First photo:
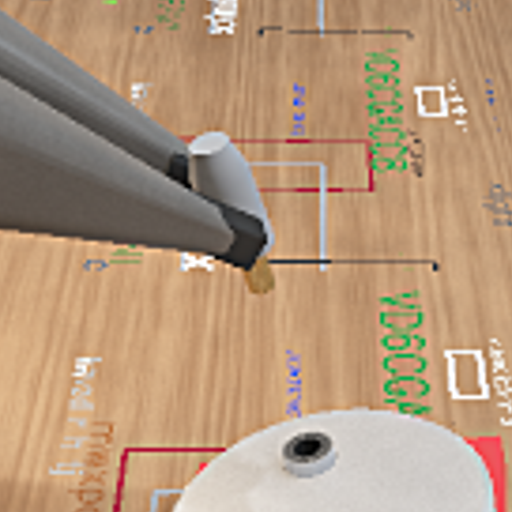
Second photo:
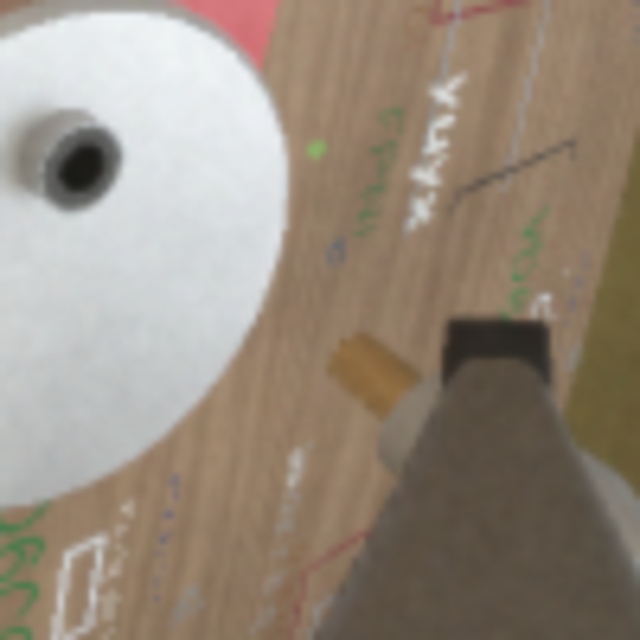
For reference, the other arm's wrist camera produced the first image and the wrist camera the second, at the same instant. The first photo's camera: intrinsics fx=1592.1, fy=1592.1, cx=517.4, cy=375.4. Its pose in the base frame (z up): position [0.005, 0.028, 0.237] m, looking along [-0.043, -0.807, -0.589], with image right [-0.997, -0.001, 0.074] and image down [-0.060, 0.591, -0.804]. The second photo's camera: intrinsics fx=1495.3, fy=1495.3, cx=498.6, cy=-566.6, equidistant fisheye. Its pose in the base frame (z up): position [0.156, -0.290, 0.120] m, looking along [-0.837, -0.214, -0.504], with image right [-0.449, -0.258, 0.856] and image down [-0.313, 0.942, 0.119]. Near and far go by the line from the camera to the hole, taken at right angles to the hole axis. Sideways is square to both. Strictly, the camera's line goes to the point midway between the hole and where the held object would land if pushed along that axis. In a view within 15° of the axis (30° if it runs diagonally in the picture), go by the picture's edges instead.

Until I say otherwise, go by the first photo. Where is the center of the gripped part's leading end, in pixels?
(263, 288)
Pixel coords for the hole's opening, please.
(307, 447)
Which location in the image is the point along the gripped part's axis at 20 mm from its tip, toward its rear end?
(232, 207)
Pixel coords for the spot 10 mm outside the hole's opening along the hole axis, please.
(298, 410)
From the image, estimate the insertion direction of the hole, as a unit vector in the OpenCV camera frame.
[0.11, 0.80, 0.59]
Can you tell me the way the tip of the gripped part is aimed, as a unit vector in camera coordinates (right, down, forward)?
[0.18, 0.73, 0.66]
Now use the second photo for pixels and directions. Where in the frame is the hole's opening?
(82, 168)
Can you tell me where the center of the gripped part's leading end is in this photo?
(346, 352)
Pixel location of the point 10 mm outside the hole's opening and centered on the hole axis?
(139, 208)
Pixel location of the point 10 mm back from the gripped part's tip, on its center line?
(421, 414)
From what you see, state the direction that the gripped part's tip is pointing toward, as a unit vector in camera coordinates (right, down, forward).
[-0.68, -0.13, 0.72]
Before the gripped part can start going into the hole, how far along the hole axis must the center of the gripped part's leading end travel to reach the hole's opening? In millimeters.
41 mm
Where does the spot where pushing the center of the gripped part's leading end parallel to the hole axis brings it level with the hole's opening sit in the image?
(73, 171)
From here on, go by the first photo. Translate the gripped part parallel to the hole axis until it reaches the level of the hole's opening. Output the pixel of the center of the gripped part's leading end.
(302, 449)
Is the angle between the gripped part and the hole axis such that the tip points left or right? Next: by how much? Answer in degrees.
6 degrees right
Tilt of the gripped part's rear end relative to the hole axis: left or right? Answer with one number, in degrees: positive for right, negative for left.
-6
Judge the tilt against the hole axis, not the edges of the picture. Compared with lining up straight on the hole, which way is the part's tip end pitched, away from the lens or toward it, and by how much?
Away from the lens, 5°
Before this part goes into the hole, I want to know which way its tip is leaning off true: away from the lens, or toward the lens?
Away from the lens
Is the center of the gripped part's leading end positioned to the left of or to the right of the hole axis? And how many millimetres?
1 mm left
